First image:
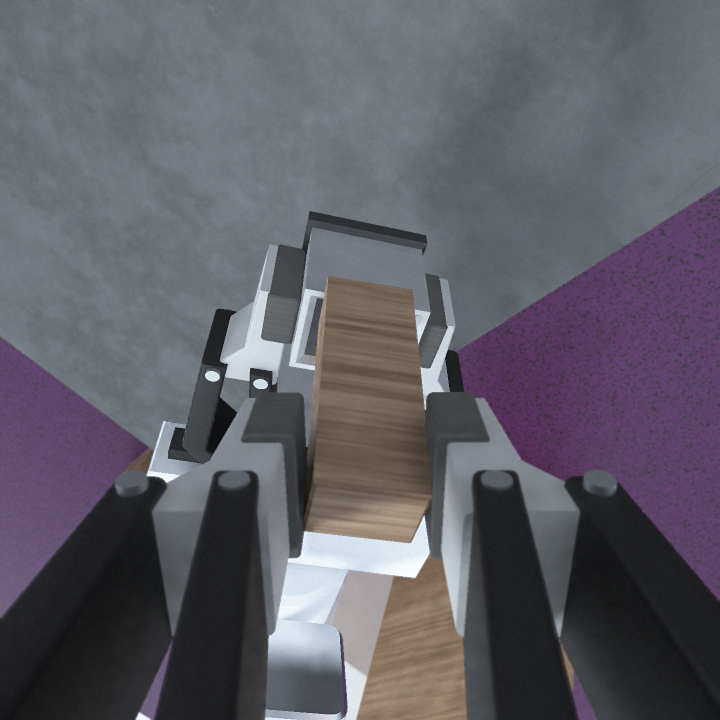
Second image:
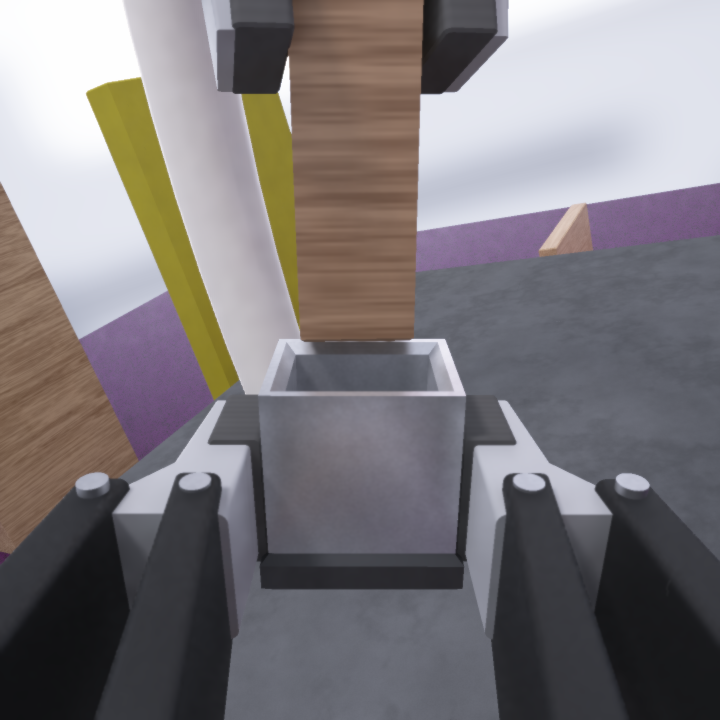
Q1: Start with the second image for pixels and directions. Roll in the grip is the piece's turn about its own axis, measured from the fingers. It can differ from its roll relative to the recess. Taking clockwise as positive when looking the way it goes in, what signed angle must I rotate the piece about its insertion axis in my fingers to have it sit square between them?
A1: -12°
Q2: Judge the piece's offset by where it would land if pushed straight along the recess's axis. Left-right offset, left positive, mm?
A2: 1.1 mm
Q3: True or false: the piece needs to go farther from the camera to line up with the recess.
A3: False
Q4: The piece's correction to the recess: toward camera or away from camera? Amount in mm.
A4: Toward camera, 13.9 mm.
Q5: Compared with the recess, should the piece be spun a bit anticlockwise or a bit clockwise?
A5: clockwise
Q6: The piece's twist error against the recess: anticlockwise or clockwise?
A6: The twist error is anticlockwise.
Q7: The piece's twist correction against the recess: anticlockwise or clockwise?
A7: The twist correction is clockwise.
